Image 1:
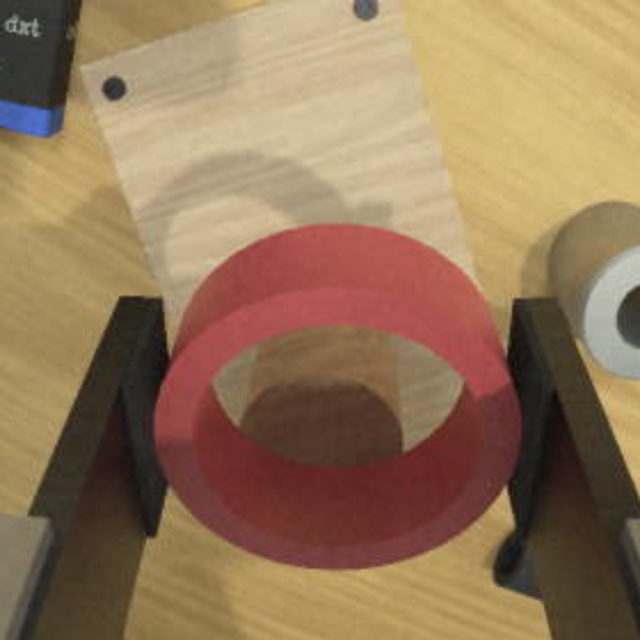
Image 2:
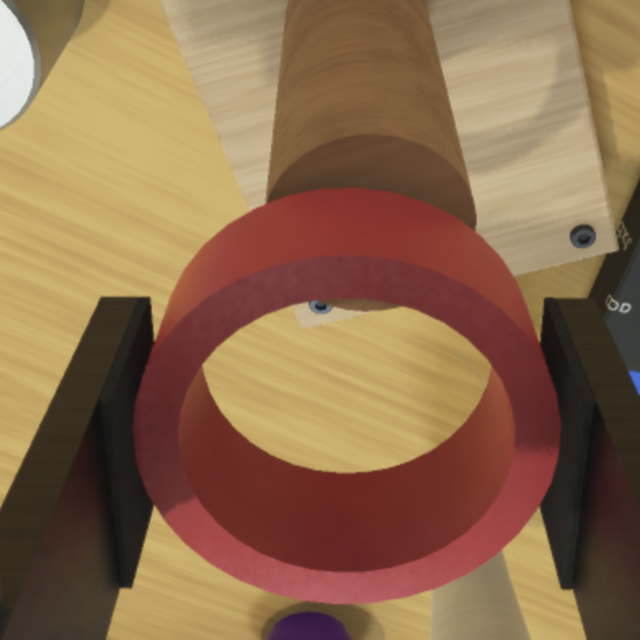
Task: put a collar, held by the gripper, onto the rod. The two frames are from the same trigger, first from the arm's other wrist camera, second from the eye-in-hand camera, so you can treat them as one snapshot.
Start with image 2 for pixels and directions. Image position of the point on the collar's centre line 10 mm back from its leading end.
[346, 417]
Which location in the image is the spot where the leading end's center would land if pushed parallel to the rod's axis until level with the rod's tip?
[346, 330]
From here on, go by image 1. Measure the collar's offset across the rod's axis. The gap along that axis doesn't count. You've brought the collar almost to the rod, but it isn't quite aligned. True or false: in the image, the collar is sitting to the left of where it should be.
False
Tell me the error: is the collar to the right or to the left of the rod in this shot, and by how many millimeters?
To the right, 1.6 millimeters
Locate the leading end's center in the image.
[337, 370]
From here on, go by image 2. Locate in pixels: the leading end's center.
[347, 355]
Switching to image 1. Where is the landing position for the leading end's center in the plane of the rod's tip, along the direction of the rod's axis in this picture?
[338, 355]
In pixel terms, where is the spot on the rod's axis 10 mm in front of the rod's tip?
[316, 492]
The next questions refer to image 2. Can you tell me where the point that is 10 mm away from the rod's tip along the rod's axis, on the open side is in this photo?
[374, 290]
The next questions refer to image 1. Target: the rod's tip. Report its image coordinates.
[320, 447]
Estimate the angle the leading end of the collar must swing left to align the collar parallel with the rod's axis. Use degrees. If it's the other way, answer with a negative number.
-1
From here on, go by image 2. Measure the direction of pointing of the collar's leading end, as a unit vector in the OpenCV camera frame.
[0.00, -0.38, 0.92]
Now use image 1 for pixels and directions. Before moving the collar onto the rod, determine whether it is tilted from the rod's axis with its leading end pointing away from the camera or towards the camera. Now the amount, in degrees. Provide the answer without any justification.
Towards, 8 degrees
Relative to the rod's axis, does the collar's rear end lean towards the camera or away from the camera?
Away
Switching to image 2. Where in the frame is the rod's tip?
[369, 227]
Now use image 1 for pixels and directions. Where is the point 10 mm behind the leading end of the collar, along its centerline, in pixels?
[337, 424]
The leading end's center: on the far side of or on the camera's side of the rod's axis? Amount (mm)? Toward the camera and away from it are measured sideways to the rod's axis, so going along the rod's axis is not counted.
Camera's side, 13.1 mm
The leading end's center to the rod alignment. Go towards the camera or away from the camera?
Away
